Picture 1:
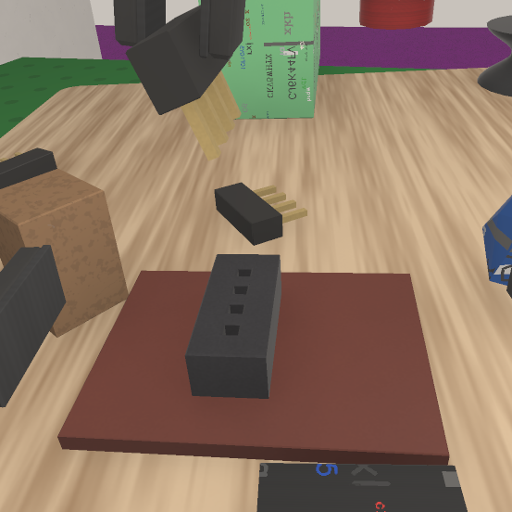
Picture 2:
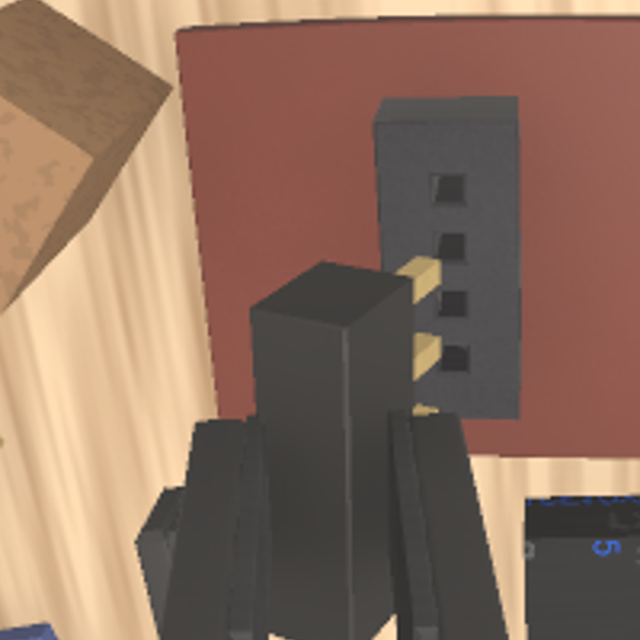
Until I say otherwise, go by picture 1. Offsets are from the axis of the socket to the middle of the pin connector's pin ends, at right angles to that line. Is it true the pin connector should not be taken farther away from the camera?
Yes
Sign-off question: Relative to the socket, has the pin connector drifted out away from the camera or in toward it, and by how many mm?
Out away from the camera, 4.7 mm
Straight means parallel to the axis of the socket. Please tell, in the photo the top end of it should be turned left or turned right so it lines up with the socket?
right
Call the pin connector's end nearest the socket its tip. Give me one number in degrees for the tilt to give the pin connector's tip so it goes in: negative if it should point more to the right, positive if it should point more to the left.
+21°
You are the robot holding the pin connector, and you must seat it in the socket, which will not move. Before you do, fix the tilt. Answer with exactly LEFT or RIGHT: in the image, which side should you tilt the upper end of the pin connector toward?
RIGHT
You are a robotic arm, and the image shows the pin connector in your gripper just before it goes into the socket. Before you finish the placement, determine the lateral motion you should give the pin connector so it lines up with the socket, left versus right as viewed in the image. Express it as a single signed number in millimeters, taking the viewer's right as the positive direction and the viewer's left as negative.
-1.0 mm
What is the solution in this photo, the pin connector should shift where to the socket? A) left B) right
A
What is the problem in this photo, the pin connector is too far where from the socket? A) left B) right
B
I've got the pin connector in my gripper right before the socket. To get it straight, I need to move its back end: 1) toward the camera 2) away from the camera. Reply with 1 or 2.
1
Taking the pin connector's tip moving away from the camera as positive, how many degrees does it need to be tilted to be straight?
5°
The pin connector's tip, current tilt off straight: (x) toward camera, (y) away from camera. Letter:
x
